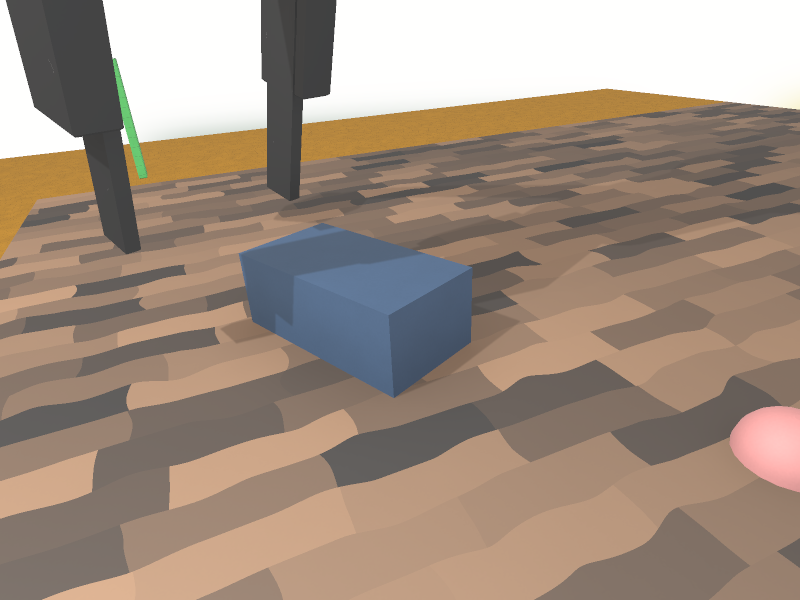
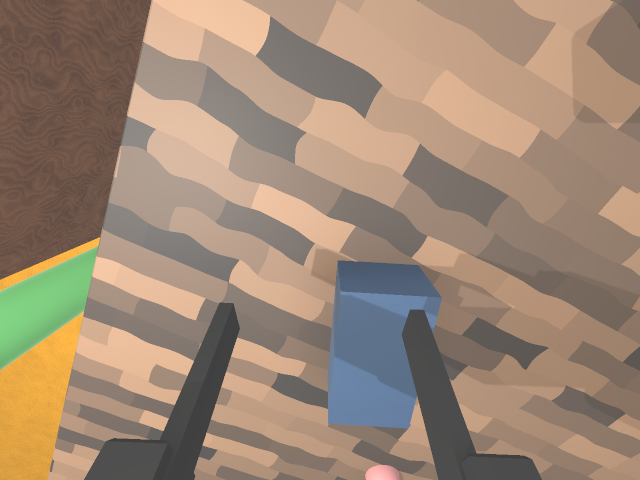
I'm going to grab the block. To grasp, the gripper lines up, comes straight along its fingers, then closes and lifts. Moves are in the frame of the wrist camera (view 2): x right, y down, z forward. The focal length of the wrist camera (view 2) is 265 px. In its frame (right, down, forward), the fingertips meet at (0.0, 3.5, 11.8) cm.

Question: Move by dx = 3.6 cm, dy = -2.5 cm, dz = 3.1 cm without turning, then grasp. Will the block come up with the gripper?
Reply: No.
